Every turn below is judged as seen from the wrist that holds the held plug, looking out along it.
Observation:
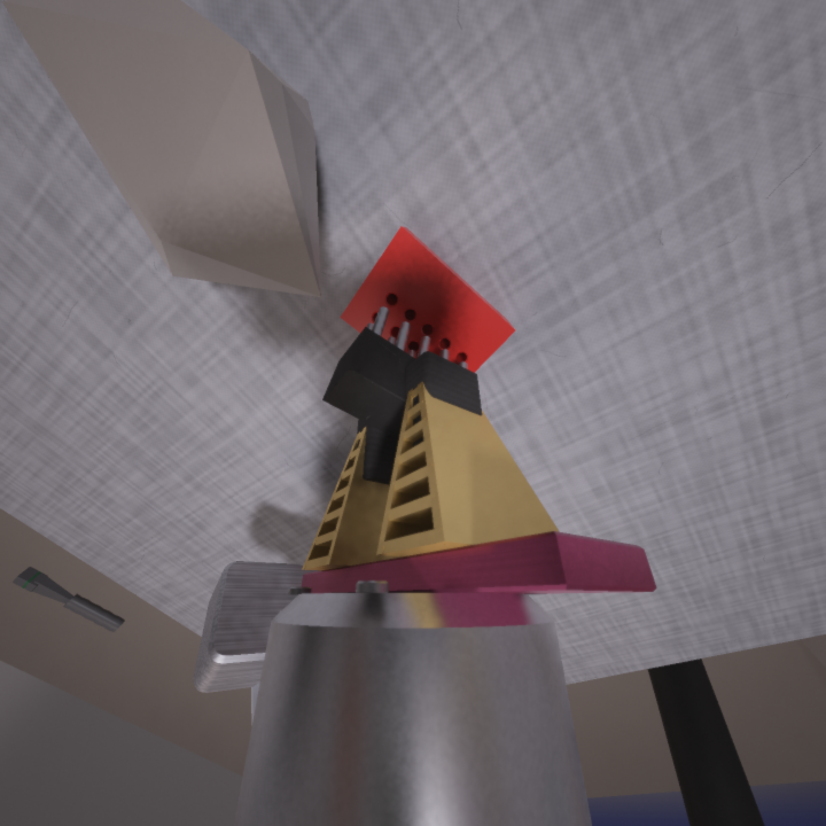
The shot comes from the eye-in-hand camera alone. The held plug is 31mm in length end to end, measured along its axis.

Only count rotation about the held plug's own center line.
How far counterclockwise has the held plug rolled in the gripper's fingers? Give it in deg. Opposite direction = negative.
0
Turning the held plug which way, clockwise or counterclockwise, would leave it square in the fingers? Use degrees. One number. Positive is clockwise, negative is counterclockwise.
0
